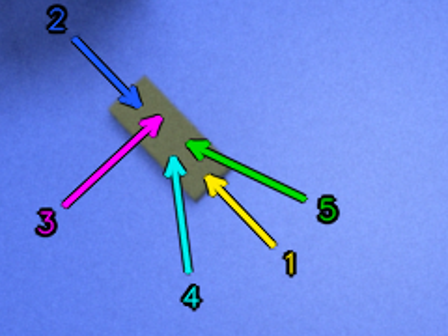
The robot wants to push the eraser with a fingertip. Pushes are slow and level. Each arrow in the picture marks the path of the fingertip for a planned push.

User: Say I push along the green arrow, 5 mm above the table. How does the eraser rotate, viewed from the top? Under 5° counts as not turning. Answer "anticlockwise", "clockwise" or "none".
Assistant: none
